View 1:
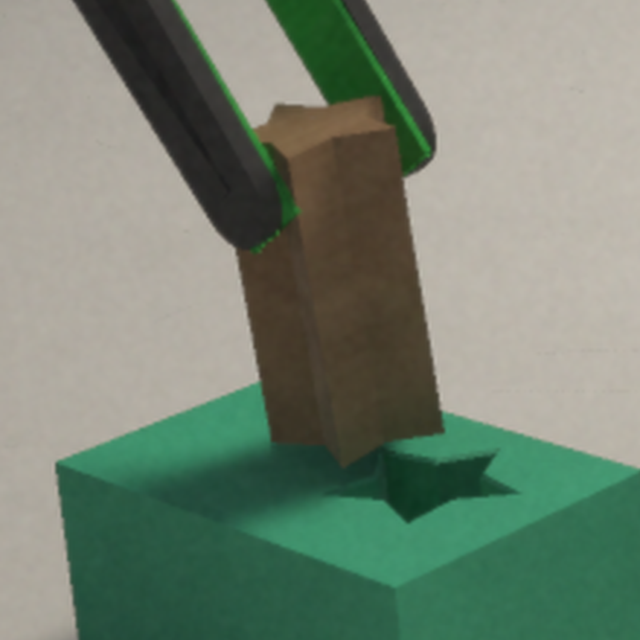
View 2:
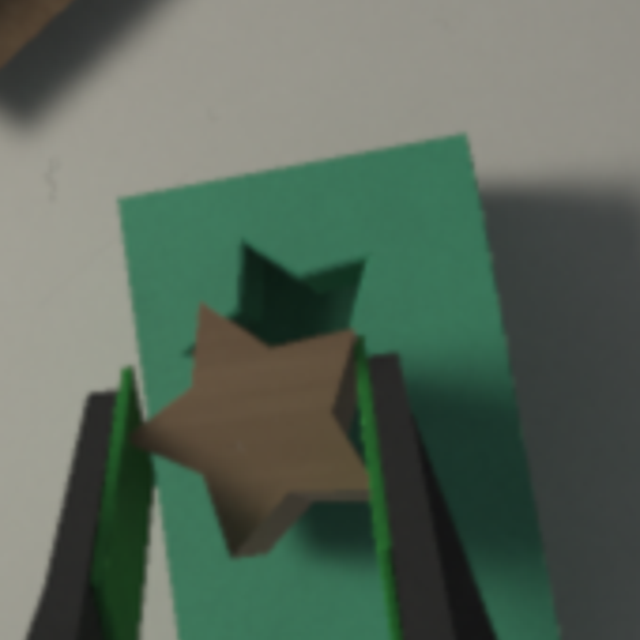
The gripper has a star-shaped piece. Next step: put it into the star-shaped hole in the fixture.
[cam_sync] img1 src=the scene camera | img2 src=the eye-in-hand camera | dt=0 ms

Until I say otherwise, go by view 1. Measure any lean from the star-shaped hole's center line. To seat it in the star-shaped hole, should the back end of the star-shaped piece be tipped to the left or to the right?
right

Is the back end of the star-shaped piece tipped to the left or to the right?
left

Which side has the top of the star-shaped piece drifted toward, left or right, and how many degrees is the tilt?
Left, 4°

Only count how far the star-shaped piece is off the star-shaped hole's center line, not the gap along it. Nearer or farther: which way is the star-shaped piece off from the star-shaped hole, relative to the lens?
Farther

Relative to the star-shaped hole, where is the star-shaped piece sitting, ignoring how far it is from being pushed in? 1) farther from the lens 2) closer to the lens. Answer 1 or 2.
1

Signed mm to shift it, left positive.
-8 mm

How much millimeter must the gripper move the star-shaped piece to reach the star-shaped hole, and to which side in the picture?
8 mm to the right

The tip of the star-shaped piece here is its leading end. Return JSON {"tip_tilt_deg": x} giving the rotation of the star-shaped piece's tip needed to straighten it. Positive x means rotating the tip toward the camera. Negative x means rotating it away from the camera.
{"tip_tilt_deg": 3}

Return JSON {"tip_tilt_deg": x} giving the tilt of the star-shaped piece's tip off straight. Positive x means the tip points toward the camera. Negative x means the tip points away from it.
{"tip_tilt_deg": -3}

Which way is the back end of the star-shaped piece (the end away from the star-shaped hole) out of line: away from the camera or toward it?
Toward it
